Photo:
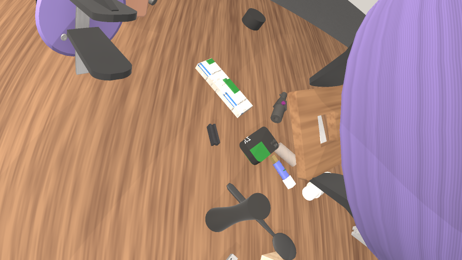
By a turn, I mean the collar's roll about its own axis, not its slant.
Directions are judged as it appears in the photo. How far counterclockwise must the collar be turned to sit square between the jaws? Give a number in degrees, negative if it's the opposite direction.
-10.7
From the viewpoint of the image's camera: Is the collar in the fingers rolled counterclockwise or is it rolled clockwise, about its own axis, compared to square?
counterclockwise
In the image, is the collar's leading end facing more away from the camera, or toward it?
away
